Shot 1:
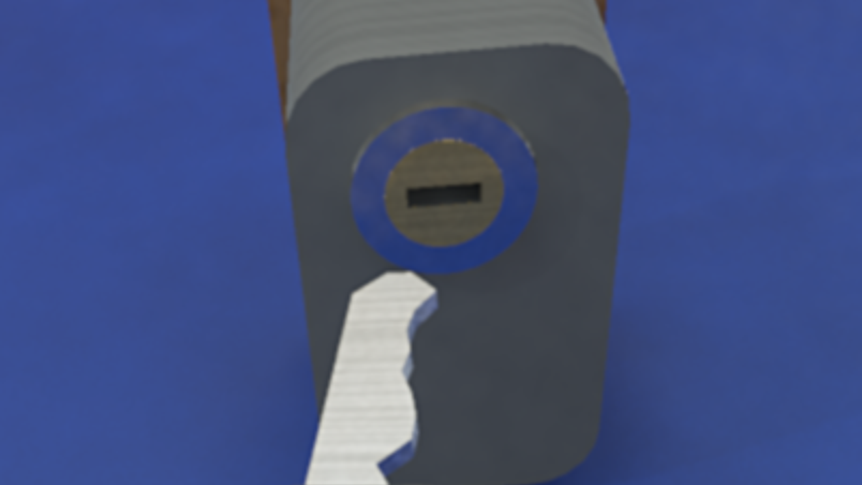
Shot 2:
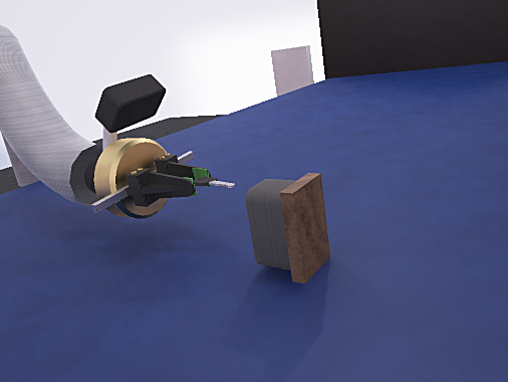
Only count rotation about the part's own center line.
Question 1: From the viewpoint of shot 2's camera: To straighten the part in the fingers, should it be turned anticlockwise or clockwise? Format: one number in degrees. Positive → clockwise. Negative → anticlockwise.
-10
